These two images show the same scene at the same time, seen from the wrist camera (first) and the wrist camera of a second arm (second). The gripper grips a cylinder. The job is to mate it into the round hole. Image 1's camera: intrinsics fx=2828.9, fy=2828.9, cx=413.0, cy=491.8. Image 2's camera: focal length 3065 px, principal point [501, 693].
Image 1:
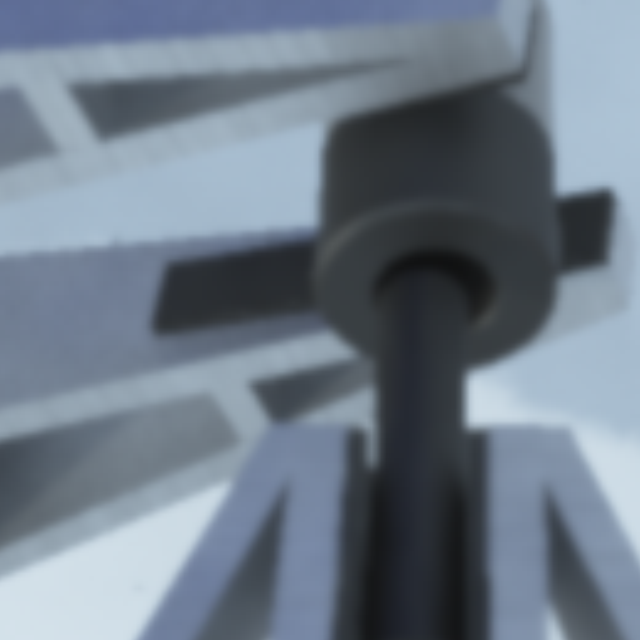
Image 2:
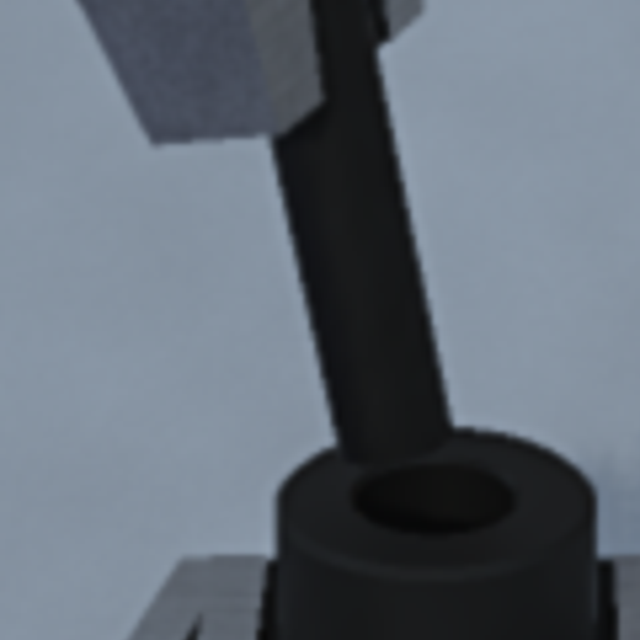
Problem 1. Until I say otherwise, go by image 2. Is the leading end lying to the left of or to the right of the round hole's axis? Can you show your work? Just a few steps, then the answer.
Leading end at [396, 441], round hole at [435, 494]
Gap along the axis ≈ 2.7 mm
Pushed straight in, it lands at [397, 495]
Its miss has a component of 38.6 px left
Scale that way ≈ 22.41 px/mm
Offset = 38.6 / 22.41 = 1.7 mm
=> left
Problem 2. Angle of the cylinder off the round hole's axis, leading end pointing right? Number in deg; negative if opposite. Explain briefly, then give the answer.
Leading end at [396, 441]
10 mm back along its center line: [350, 227]
If it were straight, that would be at [391, 229]
The difference has a component of 41.2 px left
At about 23.5 px/mm, that's 41.2 / 23.5 = 1.8 mm
Its rear end leans asin(1.8 / 10) = 10° that way, so its leading end points right
=> 10
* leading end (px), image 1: [423, 308]
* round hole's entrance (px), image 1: [435, 294]
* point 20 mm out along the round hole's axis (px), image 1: [431, 555]
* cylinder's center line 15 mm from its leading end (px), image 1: [419, 466]
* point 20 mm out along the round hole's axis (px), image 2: [430, 63]
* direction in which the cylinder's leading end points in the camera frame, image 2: [0.18, 0.87, 0.45]
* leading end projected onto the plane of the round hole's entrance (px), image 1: [423, 275]
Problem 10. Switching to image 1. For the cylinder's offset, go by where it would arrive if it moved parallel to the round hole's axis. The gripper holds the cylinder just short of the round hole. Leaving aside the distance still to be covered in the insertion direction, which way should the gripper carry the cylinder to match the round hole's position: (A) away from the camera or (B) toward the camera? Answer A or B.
A
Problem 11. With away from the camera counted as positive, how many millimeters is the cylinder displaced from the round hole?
-1.6 mm
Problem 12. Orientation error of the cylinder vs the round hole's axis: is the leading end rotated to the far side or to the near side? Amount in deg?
11 degrees to the far side
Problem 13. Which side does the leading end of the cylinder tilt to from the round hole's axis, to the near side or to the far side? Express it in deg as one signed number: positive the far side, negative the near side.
11
